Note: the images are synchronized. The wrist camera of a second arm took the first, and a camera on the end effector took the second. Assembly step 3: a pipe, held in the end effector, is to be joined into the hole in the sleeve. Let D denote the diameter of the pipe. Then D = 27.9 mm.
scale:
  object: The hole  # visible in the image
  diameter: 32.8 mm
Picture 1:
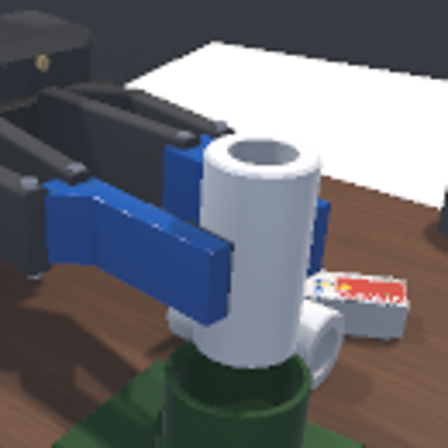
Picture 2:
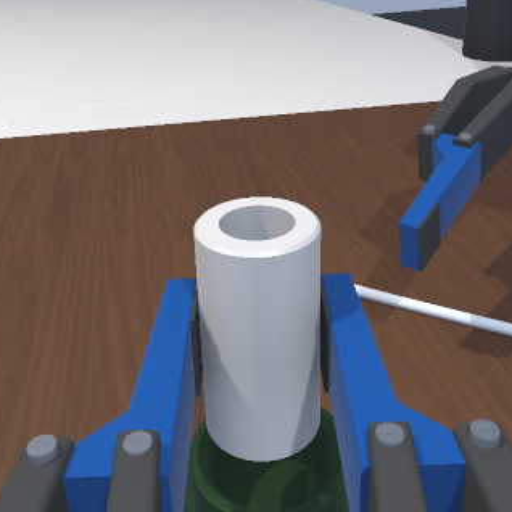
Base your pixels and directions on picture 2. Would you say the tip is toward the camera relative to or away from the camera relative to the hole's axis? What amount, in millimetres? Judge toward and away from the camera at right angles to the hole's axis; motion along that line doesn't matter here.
0.0 mm

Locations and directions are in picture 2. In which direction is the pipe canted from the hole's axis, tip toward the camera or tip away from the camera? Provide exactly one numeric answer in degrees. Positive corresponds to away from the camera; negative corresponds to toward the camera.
0

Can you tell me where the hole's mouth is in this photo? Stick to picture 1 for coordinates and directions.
(237, 371)

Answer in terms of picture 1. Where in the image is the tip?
(244, 338)

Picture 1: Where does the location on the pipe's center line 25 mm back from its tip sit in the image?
(252, 255)

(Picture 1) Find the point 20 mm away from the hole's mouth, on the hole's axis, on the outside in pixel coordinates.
(243, 309)

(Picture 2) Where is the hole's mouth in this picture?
(270, 448)

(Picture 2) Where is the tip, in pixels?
(263, 415)

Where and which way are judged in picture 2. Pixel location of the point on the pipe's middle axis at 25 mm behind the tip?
(260, 328)

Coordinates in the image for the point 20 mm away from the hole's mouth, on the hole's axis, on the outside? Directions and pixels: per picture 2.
(268, 382)

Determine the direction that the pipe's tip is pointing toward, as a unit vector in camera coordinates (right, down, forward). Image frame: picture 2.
[0.03, 0.95, 0.31]

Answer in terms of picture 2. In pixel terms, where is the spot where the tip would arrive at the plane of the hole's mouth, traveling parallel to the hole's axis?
(264, 448)

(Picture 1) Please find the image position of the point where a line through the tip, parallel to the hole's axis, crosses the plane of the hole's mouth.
(241, 369)
